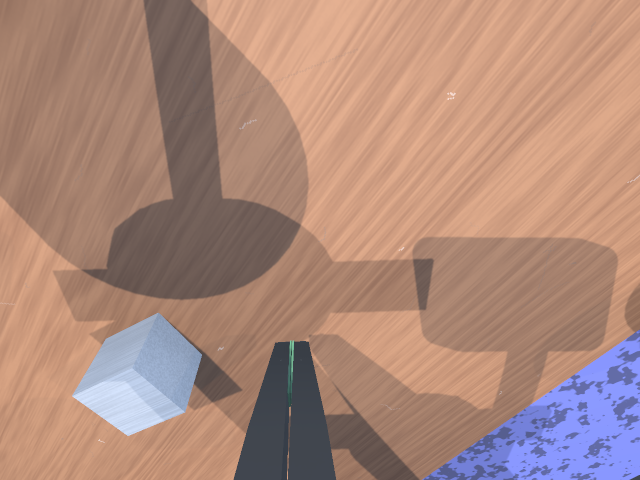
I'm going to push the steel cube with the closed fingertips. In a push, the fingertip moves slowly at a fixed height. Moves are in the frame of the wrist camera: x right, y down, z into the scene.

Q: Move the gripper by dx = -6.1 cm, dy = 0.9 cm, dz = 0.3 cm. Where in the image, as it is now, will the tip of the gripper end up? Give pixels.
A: (119, 371)

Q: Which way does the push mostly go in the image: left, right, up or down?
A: left

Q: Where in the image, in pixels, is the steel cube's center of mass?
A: (143, 373)

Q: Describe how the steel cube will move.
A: It slides, and turns counterclockwise by about 45° (seen from above).

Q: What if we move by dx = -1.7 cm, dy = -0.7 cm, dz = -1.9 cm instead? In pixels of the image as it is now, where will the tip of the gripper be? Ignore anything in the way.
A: (228, 339)

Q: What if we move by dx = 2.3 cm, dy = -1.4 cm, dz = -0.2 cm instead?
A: (359, 307)

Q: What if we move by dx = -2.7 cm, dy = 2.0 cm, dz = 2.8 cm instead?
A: (232, 377)

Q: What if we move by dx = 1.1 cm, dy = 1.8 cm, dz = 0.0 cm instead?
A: (325, 399)

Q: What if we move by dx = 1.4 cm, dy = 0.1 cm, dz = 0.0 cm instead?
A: (333, 350)

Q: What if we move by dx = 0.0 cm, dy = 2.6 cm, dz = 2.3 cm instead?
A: (296, 395)
